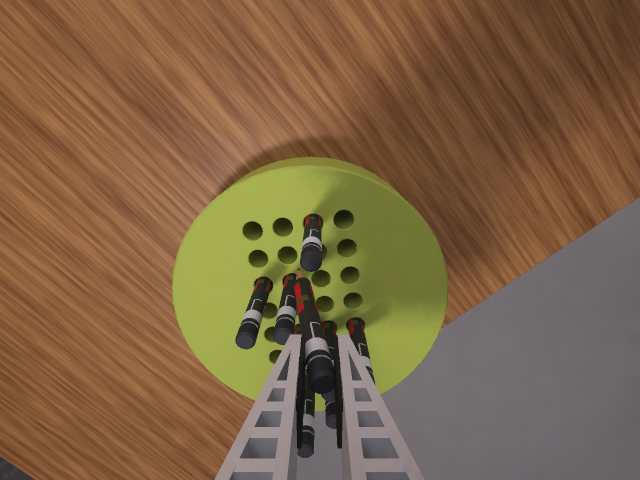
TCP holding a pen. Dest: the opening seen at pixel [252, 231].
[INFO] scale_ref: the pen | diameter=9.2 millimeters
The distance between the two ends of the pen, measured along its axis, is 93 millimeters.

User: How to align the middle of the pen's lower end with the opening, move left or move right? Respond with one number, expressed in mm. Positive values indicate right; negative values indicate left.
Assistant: -31.4
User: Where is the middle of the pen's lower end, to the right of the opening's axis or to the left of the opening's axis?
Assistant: Right
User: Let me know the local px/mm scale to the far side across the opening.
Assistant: 1.7
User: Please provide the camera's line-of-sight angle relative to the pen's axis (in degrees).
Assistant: 25°
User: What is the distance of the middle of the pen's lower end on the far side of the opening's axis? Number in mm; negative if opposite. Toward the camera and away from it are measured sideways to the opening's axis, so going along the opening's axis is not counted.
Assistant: 13.4
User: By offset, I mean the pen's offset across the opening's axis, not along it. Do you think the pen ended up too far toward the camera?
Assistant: No
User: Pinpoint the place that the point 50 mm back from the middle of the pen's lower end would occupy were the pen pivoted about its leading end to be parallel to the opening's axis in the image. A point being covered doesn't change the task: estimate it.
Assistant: (292, 316)
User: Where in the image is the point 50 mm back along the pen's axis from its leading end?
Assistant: (308, 314)
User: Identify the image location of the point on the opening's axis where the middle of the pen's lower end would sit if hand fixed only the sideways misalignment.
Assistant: (252, 231)
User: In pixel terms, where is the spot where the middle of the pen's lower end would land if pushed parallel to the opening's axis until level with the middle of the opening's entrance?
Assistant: (298, 268)
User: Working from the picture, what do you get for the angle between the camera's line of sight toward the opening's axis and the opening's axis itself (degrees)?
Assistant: 22°
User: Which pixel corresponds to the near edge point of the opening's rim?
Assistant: (255, 222)
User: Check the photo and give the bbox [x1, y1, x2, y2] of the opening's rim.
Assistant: [242, 221, 262, 240]
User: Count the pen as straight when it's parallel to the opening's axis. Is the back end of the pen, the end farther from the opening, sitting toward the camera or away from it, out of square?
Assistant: Toward the camera
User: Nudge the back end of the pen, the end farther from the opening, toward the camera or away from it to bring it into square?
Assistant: Away from it
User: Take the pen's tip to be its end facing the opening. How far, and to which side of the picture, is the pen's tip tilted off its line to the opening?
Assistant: 8° to the left
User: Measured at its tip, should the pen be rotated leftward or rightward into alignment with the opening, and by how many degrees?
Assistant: Rightward, 8°
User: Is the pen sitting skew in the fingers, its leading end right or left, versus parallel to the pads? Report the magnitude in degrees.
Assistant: Left, 8°
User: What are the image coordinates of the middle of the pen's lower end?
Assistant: (298, 268)
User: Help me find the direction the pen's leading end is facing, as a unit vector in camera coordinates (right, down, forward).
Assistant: [-0.15, -0.30, 0.94]
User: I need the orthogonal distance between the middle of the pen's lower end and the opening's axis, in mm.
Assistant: 34.1 mm
